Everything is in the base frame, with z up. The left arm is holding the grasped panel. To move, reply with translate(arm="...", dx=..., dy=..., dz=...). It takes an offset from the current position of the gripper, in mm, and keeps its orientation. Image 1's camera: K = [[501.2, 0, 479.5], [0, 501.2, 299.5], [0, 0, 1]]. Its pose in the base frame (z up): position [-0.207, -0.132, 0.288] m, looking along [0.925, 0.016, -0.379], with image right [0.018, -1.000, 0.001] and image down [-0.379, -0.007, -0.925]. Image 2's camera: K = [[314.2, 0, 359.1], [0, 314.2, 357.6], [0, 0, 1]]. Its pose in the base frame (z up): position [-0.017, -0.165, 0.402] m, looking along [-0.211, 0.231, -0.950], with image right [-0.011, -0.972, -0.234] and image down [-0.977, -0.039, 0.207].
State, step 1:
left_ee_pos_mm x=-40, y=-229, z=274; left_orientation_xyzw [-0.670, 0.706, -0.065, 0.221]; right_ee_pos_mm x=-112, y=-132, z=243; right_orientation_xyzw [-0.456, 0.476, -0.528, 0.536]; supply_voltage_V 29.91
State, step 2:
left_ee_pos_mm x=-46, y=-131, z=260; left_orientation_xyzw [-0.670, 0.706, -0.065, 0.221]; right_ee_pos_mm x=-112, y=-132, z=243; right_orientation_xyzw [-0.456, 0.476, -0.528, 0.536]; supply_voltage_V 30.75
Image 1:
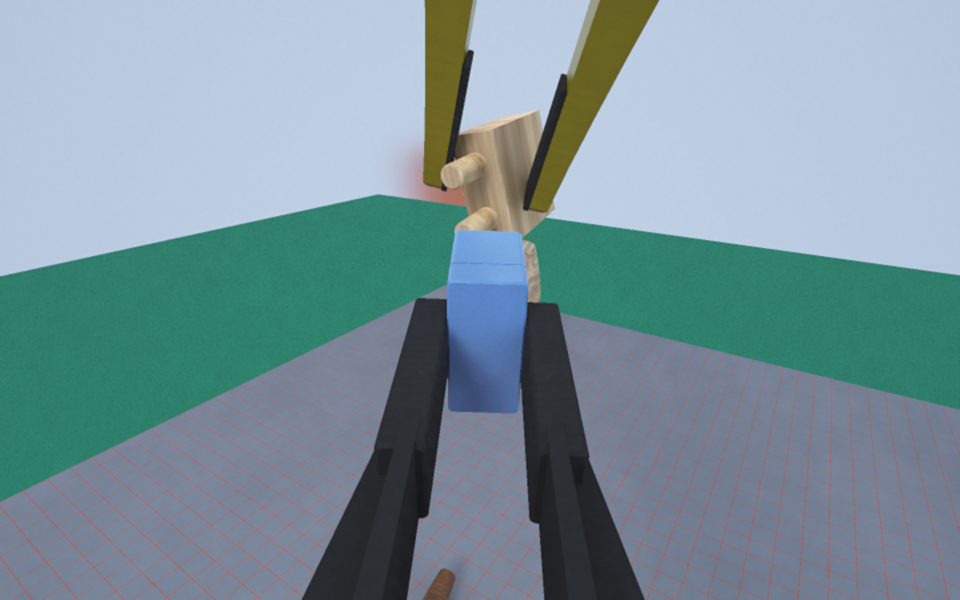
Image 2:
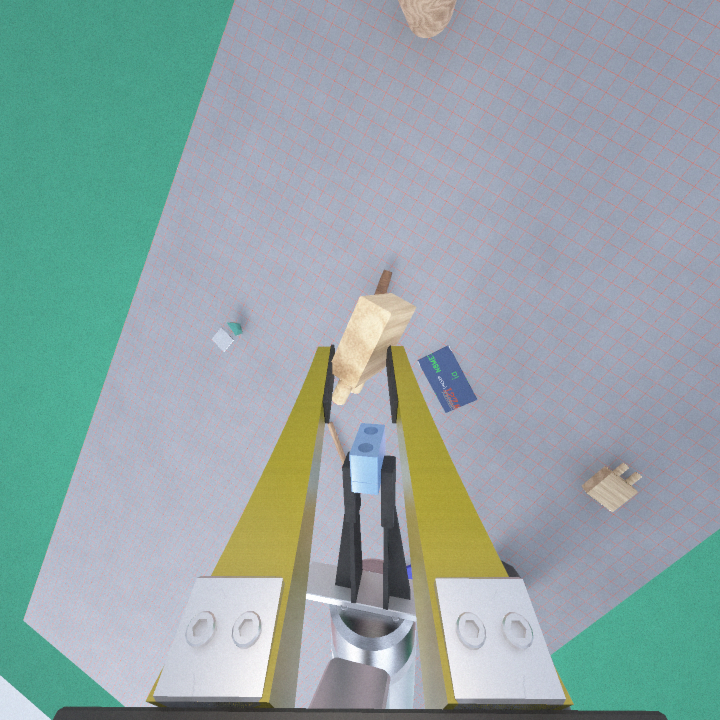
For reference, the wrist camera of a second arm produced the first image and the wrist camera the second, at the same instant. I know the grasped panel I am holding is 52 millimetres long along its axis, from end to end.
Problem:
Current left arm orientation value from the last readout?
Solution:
[-0.670, 0.706, -0.065, 0.221]
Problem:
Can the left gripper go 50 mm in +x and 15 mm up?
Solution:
translate(arm="left", dx=50, dy=0, dz=15)
